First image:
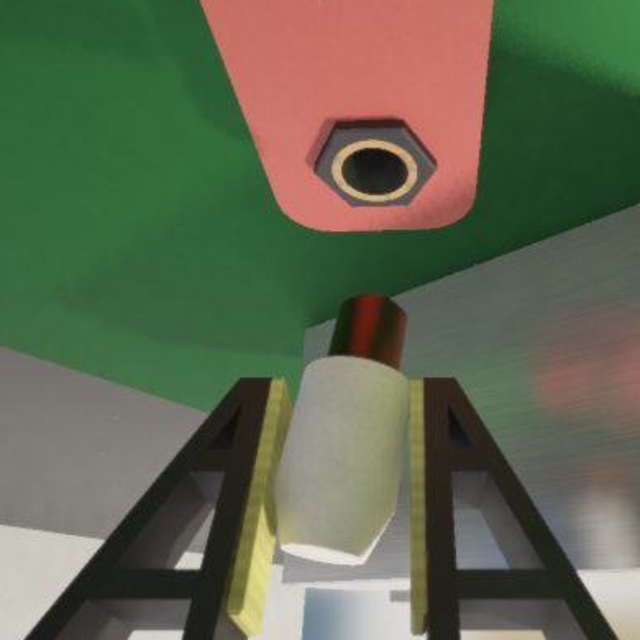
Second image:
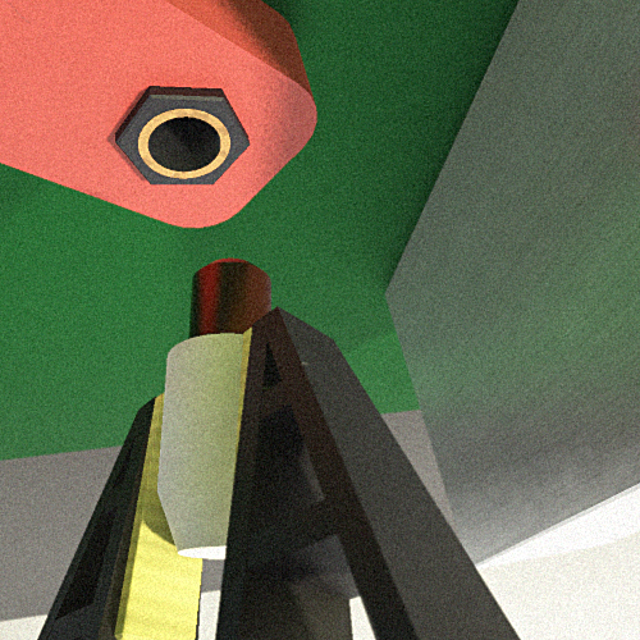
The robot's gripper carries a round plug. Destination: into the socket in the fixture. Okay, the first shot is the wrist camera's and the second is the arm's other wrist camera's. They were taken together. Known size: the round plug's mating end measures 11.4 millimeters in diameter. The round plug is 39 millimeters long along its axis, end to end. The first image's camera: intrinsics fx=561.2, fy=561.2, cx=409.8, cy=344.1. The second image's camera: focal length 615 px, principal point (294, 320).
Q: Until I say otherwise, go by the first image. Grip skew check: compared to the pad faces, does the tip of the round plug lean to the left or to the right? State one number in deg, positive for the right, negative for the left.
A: 8

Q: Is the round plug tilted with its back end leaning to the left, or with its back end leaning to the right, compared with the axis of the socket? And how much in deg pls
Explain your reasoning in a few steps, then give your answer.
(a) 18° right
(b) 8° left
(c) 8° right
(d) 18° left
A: Tip at (375, 308)
30 mm back along its center line: (336, 489)
If it were straight, that would be at (369, 496)
The difference has a component of 32.6 px to the left
At about 7.34 px/mm, that's 32.6 / 7.34 = 4.4 mm
Its back end leans asin(4.4 / 30) = 8° that way, so its tip points to the right
Answer: b

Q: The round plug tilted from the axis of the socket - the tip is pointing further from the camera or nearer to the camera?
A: further

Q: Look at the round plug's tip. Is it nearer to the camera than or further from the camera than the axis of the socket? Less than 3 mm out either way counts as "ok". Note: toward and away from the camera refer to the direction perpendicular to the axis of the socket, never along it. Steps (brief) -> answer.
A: The first image: tip at (375, 308), socket at (374, 172)
The second image: tip at (232, 273), socket at (184, 145)
Let g be the gap along the axis, d the offset away from the first image's camera, and s the offset to the right in the first image
s ≈ 1.0 mm
In the first image it looks 21.0 mm out along the axis: 0.73 g + 0.68 d = 21.0
In the second image it looks 4.3 mm across the axis (right is positive): 0.71 d + 0.71 s = 4.3
Solving: g = 24.1 mm, d = 5.1 mm
Answer: further

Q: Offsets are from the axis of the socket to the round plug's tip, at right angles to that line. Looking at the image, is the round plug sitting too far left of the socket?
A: No

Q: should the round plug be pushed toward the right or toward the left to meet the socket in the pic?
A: toward the left
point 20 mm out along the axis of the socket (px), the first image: (370, 270)
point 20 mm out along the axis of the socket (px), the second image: (198, 243)
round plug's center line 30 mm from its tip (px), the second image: (226, 479)
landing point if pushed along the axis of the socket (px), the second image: (212, 156)
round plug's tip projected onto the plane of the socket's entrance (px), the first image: (379, 193)

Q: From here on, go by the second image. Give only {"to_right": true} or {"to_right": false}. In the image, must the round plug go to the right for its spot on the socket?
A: {"to_right": false}
